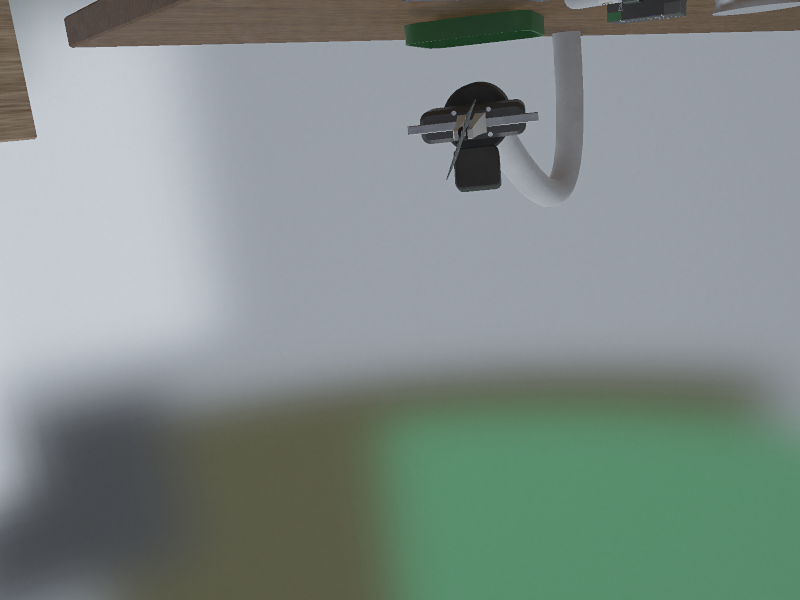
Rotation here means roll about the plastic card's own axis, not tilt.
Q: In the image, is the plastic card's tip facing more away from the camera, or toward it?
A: toward
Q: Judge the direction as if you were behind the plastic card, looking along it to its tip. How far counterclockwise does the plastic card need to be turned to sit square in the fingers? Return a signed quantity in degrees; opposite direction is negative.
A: -23.9
